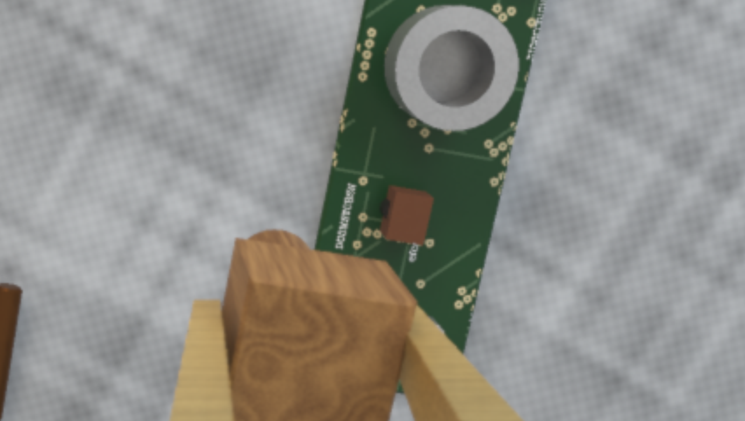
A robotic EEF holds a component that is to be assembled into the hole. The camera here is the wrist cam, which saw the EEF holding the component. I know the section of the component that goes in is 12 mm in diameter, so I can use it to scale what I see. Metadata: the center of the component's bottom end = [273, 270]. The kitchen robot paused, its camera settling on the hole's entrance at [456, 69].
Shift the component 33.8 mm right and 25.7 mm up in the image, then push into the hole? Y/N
No. Swing the component's back end 3° left and 3° up in the image, pivoting on its tip. Then make that move, and slide it straight in.
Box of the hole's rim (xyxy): [419, 30, 494, 107]
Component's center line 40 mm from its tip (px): [313, 363]
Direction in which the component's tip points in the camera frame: [-0.05, -0.29, 0.96]
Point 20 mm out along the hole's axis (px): [483, 76]
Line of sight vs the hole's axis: 12°
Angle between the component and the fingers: 3°
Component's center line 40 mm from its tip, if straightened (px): [297, 345]
